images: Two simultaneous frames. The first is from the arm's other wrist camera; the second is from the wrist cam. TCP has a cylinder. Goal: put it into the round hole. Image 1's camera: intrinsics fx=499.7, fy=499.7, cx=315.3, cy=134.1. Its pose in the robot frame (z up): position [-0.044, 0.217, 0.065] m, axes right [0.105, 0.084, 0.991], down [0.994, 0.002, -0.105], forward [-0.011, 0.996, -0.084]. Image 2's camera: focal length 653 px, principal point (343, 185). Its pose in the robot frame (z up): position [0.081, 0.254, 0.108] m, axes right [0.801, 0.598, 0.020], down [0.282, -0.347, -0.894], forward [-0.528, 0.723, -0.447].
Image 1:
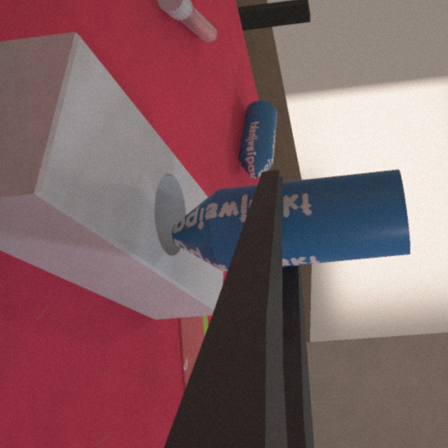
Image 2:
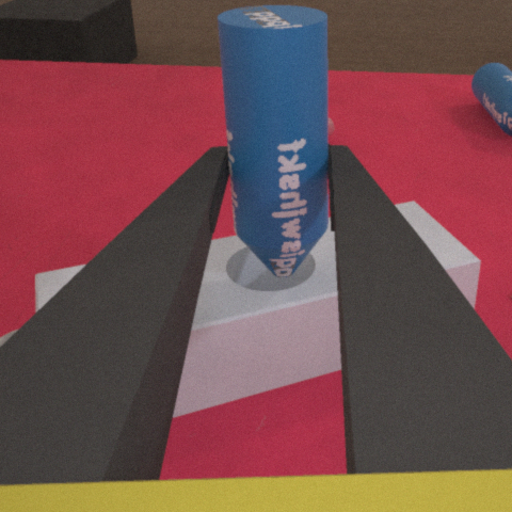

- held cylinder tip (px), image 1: (175, 234)
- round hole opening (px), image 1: (171, 214)
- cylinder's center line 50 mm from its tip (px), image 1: (338, 218)
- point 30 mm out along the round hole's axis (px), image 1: (266, 205)
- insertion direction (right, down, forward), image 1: [-0.99, 0.11, 0.08]
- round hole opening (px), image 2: (271, 265)
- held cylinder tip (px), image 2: (283, 271)
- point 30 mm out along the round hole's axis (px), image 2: (267, 169)
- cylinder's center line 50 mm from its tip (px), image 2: (276, 97)
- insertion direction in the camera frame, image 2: [-0.02, 0.89, 0.45]
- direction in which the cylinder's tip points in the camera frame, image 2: [-0.01, 0.90, 0.45]
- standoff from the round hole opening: 1 mm
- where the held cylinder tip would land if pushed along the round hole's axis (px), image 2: (283, 275)
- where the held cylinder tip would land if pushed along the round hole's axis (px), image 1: (171, 234)
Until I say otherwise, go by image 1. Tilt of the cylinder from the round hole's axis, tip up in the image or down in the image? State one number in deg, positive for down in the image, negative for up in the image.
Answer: 1
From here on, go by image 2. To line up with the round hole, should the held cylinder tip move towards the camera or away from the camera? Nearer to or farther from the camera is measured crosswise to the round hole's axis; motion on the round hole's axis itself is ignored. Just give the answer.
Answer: away
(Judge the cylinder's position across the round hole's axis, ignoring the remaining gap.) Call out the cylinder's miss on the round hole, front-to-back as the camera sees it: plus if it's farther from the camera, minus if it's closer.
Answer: -5 mm
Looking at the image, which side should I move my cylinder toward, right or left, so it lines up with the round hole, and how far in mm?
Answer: Left, 3 mm
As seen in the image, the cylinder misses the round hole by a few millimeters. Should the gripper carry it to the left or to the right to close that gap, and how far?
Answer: To the left, 3 mm
